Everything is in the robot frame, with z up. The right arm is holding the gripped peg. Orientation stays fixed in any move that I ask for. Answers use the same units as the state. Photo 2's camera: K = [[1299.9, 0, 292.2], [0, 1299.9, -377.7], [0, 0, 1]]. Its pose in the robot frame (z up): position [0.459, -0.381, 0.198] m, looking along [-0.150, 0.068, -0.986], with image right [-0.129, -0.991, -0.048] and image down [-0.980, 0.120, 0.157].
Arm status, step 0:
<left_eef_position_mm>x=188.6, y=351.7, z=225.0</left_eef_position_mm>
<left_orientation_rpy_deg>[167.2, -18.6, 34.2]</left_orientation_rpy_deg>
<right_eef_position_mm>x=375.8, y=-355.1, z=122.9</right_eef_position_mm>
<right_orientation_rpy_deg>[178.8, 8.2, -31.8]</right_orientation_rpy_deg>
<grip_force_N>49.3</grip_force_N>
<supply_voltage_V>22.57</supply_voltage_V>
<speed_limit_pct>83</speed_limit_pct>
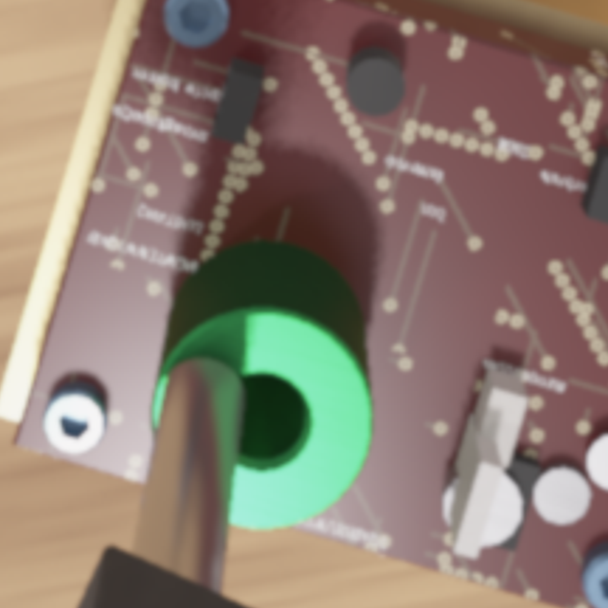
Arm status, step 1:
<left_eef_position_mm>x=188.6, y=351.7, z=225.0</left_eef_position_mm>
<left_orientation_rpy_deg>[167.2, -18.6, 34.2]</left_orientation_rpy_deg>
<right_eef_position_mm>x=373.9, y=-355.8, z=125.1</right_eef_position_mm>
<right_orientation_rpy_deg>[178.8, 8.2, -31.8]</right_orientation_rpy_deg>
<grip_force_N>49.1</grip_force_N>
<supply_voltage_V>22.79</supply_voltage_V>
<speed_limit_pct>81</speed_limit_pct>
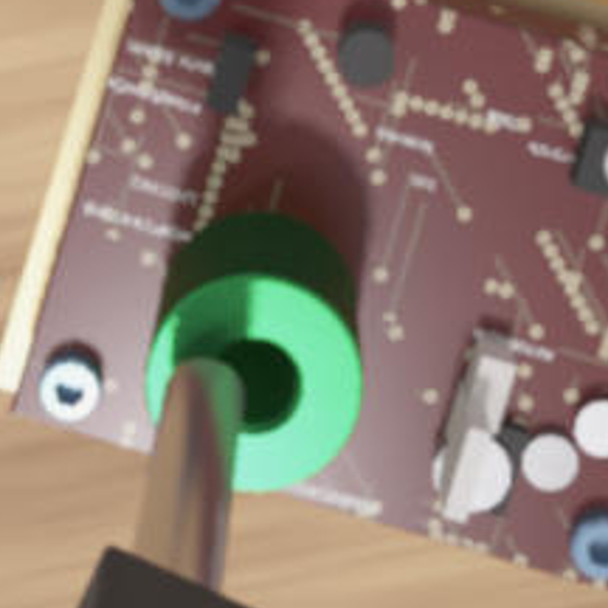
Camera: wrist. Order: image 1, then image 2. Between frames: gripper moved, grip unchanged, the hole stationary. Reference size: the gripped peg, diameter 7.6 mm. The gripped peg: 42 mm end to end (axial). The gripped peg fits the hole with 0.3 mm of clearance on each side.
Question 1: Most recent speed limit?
81%
